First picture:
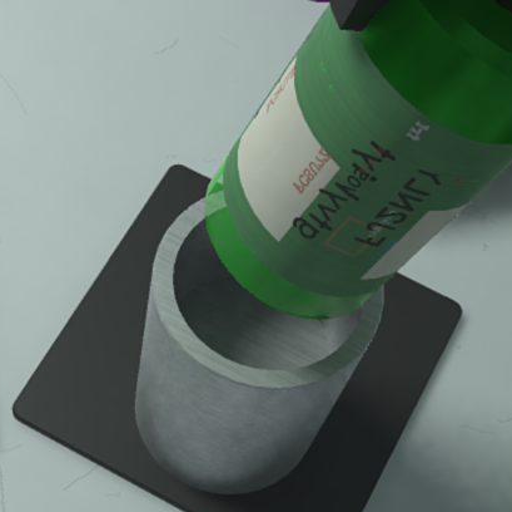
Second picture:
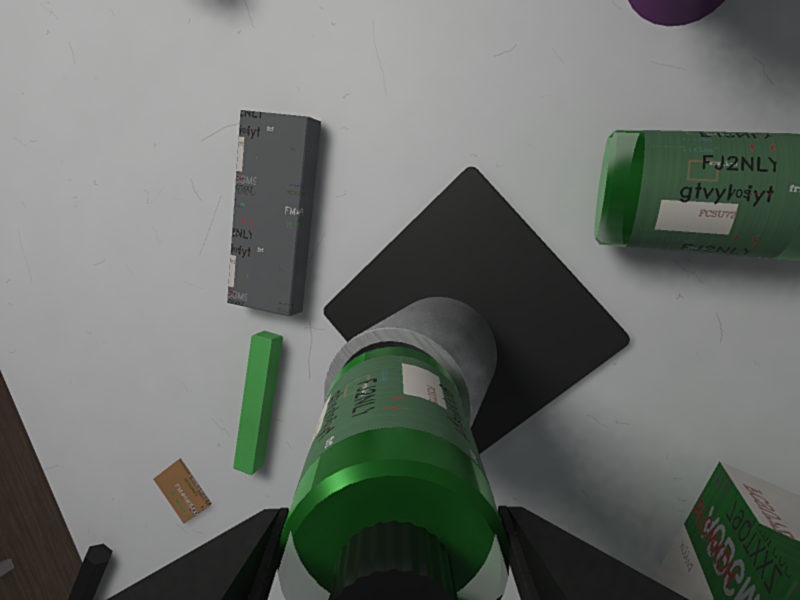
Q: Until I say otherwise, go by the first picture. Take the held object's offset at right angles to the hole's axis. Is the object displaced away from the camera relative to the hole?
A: Yes
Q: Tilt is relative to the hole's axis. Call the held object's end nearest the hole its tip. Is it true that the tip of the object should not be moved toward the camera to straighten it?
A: Yes
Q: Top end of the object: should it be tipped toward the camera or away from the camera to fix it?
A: toward
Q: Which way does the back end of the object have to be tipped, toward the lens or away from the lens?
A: Toward the lens
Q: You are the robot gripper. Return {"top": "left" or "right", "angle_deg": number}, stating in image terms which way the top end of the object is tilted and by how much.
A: {"top": "right", "angle_deg": 15}
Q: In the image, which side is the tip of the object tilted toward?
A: Left
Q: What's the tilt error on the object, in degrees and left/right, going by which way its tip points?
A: 15° left
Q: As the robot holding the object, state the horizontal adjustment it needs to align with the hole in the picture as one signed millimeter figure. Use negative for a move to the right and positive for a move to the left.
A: +1 mm
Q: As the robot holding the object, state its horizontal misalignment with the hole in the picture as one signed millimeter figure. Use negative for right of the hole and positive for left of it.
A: -1 mm
